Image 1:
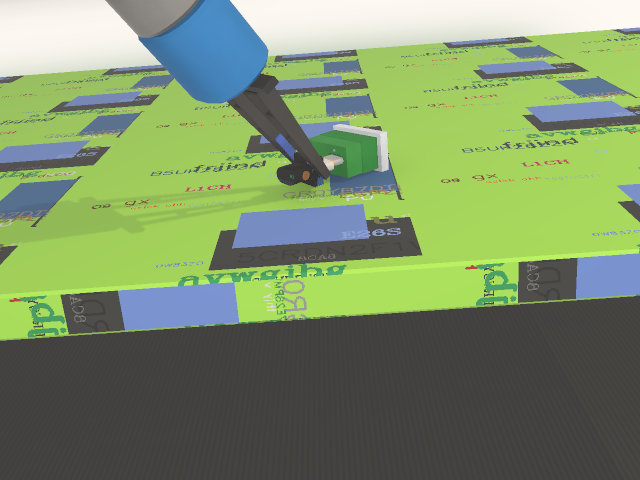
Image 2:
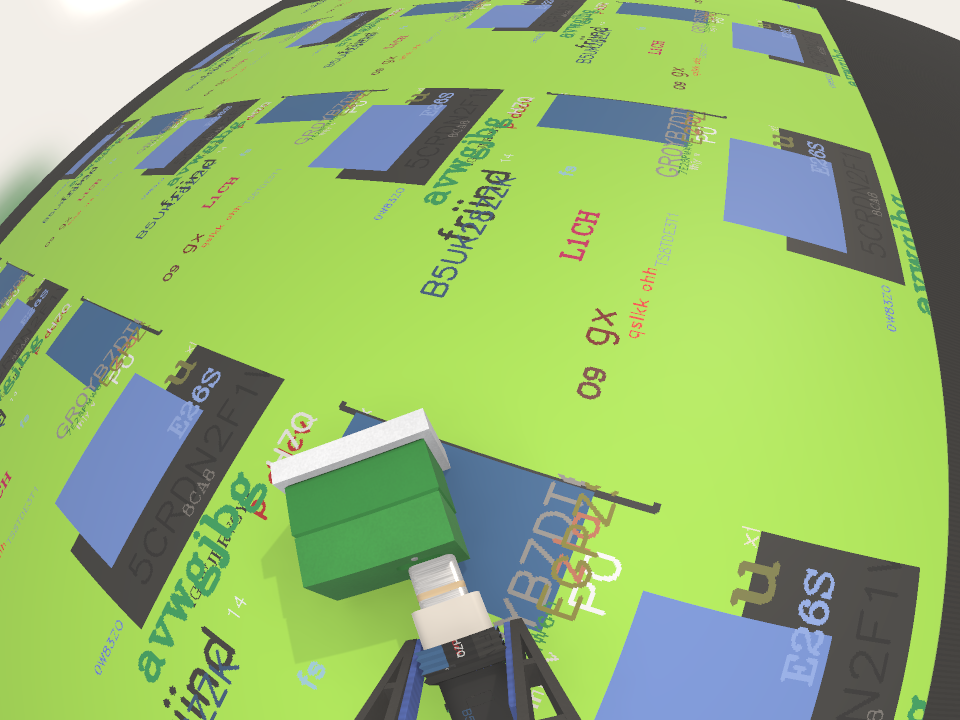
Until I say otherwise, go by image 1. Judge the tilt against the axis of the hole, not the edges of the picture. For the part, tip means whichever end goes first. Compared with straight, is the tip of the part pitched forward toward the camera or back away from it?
The tip is pitched back away from the camera.

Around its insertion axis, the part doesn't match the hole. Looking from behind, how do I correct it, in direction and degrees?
Counter-clockwise by 6°

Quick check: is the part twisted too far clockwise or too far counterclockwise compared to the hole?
clockwise

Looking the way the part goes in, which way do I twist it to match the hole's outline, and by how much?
Counterclockwise, 6°

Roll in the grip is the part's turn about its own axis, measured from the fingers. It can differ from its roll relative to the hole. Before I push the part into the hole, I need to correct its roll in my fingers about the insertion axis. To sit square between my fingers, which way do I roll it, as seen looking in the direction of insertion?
Counterclockwise

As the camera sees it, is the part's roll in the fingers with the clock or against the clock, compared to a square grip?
with the clock

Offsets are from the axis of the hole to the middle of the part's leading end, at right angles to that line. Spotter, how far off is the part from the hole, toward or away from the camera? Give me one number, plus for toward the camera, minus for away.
+2.8 mm

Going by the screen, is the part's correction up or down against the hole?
The correction is up on the screen.

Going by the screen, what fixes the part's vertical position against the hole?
Bring it higher

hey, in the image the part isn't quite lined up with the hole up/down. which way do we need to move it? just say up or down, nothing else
up
